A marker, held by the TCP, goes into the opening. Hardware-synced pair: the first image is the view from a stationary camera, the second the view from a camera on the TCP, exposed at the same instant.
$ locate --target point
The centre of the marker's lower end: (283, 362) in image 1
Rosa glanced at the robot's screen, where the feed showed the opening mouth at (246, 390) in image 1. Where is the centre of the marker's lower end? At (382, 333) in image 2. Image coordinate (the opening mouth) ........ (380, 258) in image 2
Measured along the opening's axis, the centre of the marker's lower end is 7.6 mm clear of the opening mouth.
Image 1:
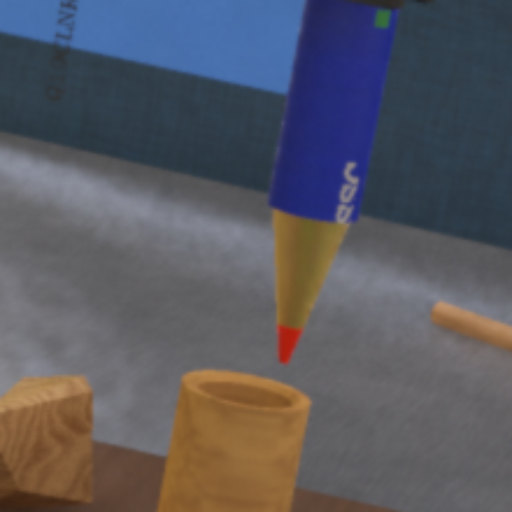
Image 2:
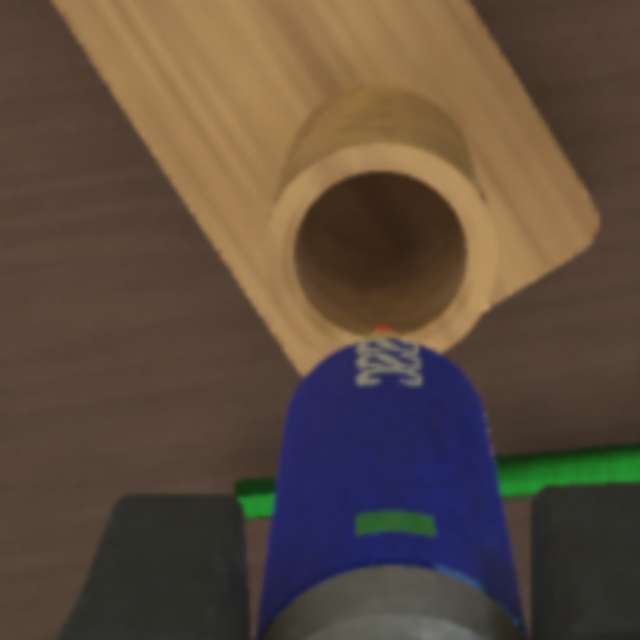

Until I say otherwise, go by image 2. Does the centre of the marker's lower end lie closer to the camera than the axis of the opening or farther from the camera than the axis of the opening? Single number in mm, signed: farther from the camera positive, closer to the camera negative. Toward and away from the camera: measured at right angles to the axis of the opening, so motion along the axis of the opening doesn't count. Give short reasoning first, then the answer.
Image 2: leading end at (382, 333), opening at (380, 258)
Image 1: leading end at (283, 362), opening at (246, 390)
Let g be the gap along the axis, d the offset away from image 2's camera, and s the offset to the right in image 2
s ≈ 0.0 mm
In image 2 it looks 8.2 mm out along the axis: 0.25 g + 0.97 d = 8.2
In image 1 it looks 6.9 mm out along the axis: 0.97 g - 0.07 d + 0.24 s = 6.9
Solving: g = 7.6 mm, d = 6.5 mm
=> 6.5
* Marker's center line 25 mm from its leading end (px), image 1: (306, 242)
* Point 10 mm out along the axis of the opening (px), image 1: (255, 343)
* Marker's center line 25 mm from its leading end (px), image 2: (385, 410)
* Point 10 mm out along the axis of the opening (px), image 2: (381, 281)
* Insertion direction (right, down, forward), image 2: [0.00, -0.21, 0.98]
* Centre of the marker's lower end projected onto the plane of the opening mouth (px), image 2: (382, 313)
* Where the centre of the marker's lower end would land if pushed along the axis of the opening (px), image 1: (276, 398)

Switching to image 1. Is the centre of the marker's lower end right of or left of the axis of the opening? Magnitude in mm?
6.3 mm right

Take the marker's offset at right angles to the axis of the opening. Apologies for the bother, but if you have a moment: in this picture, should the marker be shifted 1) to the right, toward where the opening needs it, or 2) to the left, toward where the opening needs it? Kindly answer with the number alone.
2

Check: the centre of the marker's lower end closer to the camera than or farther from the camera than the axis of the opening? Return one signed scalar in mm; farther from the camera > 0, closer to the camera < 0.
-1.7

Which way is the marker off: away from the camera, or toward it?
toward
